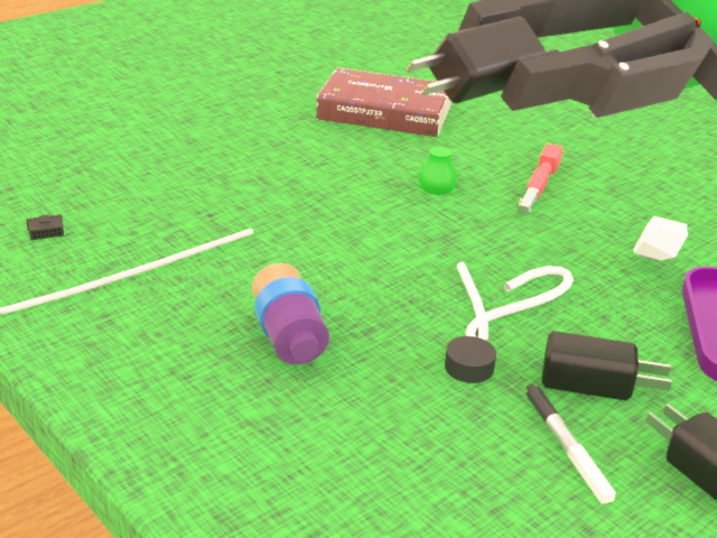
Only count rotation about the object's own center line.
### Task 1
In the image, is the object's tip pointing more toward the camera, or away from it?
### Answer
Toward
